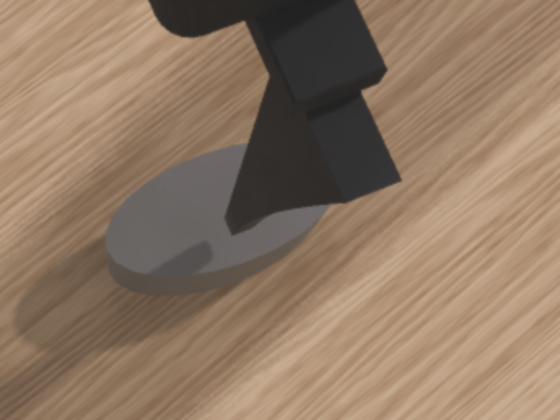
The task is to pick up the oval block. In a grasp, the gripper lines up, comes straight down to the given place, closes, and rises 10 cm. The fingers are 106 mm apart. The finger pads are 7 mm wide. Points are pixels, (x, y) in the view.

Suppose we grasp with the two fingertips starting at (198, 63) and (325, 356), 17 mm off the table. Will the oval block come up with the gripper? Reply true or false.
true
